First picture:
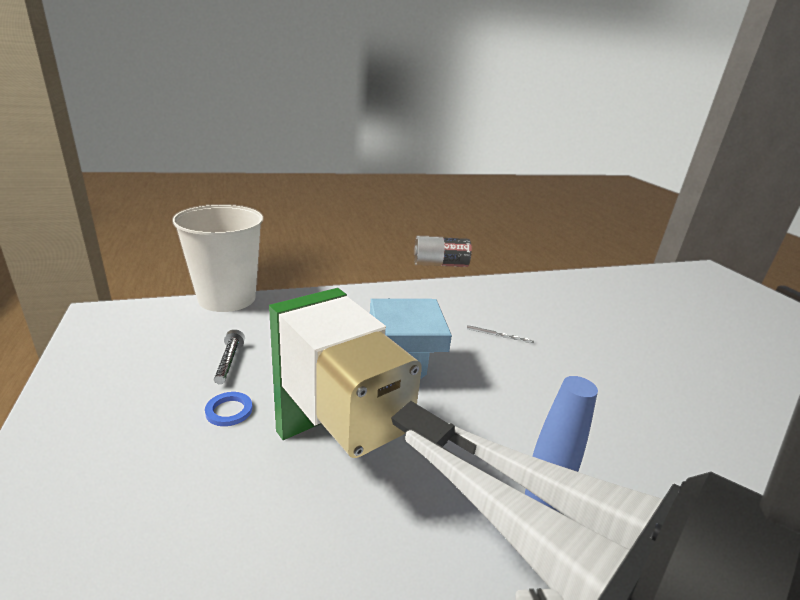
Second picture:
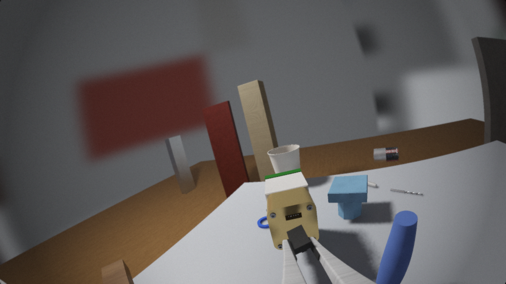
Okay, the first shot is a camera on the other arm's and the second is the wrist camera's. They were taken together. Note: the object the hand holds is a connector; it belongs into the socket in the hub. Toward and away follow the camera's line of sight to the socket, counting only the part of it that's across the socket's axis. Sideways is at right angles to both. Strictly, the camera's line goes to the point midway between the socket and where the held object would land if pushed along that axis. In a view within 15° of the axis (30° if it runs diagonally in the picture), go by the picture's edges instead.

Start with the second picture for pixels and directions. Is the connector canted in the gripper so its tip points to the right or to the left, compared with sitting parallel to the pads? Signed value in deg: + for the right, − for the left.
3
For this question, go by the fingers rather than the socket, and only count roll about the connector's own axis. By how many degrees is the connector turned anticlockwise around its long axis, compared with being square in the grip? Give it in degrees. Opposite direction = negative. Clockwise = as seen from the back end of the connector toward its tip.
28
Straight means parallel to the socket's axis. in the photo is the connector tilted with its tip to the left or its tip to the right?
left
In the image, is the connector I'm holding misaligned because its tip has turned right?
No
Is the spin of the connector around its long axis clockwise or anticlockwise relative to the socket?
anticlockwise
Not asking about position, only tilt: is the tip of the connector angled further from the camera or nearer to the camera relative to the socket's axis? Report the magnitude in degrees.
6 degrees further
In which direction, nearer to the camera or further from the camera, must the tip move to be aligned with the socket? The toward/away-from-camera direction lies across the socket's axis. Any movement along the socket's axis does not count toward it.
nearer
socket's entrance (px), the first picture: [389, 388]
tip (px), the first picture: [401, 412]
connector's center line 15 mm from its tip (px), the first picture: [425, 427]
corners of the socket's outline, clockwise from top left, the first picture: [377, 389], [401, 379], [400, 387], [377, 397]
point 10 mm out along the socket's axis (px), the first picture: [402, 400]
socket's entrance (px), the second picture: [293, 216]
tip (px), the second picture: [294, 230]
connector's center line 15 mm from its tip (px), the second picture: [299, 240]
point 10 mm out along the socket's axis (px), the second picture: [295, 223]
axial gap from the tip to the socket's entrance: 11.5 mm
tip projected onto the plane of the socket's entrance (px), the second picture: [293, 221]
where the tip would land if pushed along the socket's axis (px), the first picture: [386, 398]
